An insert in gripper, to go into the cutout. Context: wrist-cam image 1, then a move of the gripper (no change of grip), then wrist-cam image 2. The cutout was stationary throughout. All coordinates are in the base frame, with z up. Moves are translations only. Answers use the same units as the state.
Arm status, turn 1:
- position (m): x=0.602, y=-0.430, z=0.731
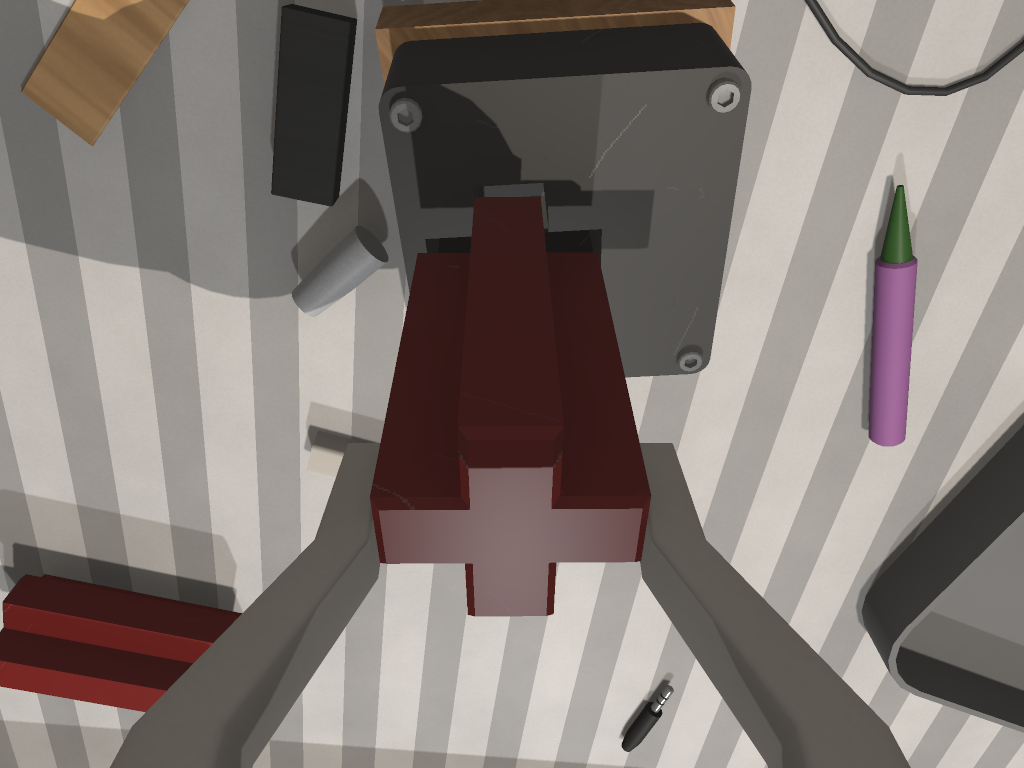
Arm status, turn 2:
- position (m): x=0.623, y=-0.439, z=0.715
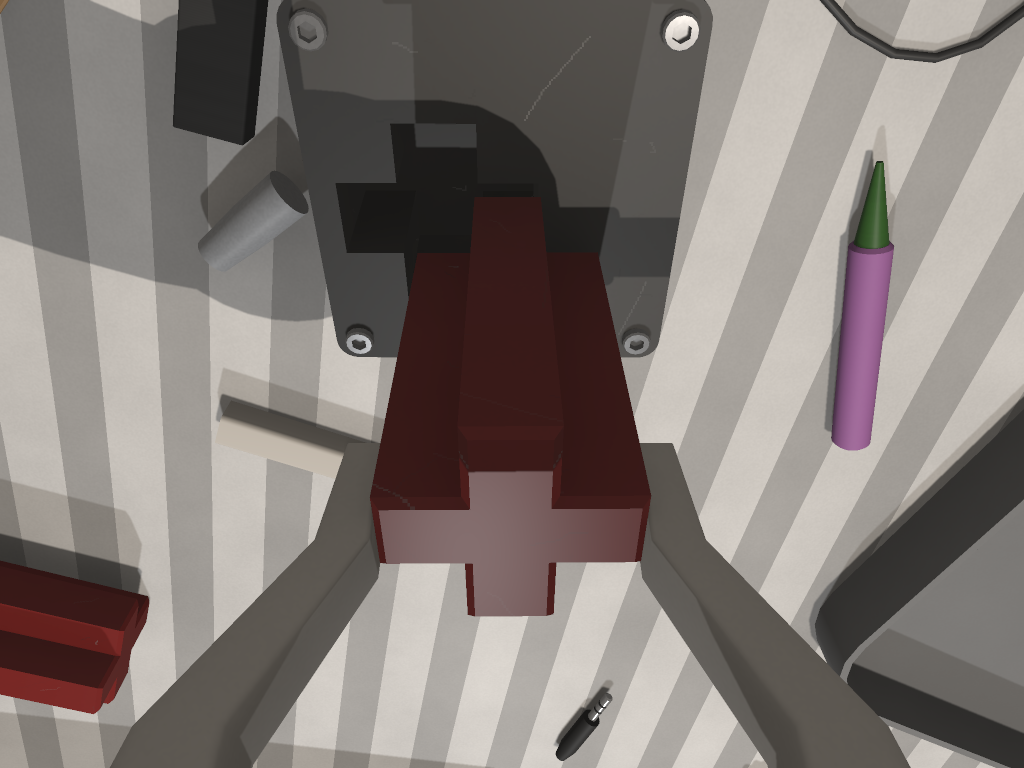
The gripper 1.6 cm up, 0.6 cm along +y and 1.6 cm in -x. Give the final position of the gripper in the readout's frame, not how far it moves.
x=0.607, y=-0.433, z=0.731
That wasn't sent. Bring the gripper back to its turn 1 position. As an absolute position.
x=0.602, y=-0.430, z=0.731
